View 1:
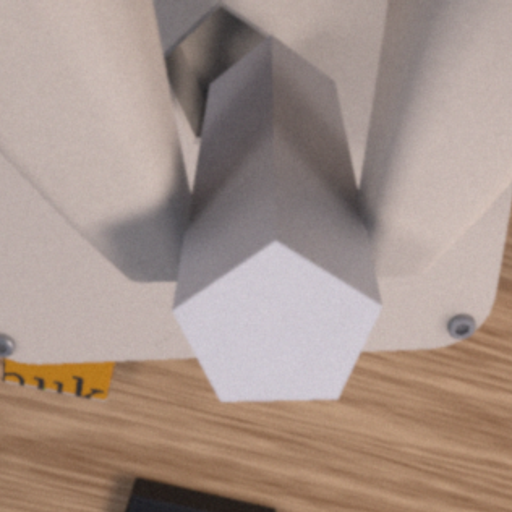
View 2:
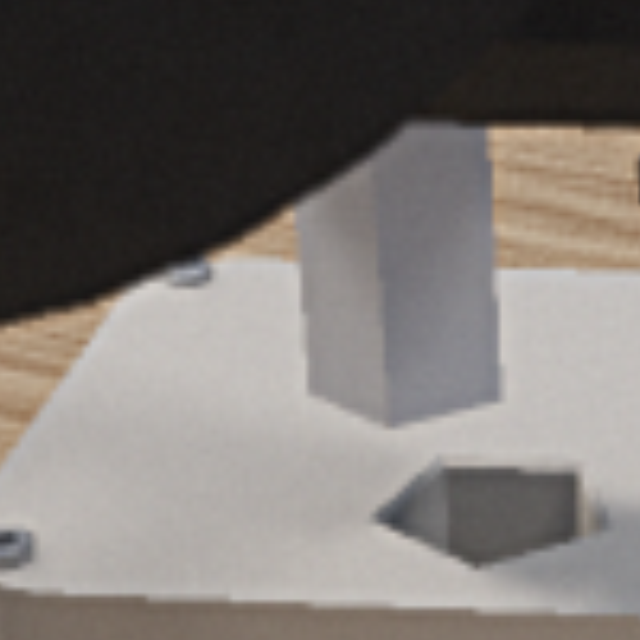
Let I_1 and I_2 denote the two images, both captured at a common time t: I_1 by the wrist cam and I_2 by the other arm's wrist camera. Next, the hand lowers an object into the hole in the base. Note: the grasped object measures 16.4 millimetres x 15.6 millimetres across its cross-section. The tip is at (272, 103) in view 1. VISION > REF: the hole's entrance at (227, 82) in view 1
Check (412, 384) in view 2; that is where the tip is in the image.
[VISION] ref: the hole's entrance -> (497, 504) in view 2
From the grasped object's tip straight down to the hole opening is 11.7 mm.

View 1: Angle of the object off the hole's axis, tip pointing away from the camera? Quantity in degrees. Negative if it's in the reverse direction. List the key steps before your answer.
If it were straight, the object would be seen about 20° from end-on
It's seen about 20° from end-on
Its rear end leans 20 - 20 = 0°
Answer: 0
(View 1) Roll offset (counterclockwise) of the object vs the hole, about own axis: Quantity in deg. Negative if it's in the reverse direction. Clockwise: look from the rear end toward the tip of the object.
-2
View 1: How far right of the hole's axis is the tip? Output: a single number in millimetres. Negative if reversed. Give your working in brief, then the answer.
Tip at (272, 103), hole at (227, 82)
Gap along the axis ≈ 11.7 mm
Pushed straight in, it lands at (273, 74)
Its miss has a component of 44.7 px right
Scale that way ≈ 6.83 px/mm
Offset = 44.7 / 6.83 = 6.5 mm
Answer: +6.5
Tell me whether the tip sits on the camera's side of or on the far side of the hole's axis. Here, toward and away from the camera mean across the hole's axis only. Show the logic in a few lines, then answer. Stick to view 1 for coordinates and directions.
View 1: tip at (272, 103), hole at (227, 82)
View 2: tip at (412, 384), hole at (497, 504)
Let g be the gap along the axis, d the offset away from view 1's camera, and s the offset to the right in view 1
s ≈ 6.5 mm
In view 1 it looks 1.3 mm out along the axis: 0.32 g + 0.94 d - 0.08 s = 1.3
In view 2 it looks 10.4 mm out along the axis: 0.88 g + 0.45 d + 0.16 s = 10.4
Solving: g = 11.7 mm, d = -2.0 mm
Answer: camera's side
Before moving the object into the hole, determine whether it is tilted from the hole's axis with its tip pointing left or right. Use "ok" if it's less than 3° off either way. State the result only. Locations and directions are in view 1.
ok
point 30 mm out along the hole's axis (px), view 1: (213, 170)
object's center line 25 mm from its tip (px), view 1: (274, 187)
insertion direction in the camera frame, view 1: [0.01, -0.66, 0.75]
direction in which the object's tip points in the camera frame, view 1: [-0.01, -0.66, 0.75]
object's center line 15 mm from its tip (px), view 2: (402, 219)
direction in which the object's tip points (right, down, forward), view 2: [0.01, 0.93, 0.36]
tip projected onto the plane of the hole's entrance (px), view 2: (417, 506)
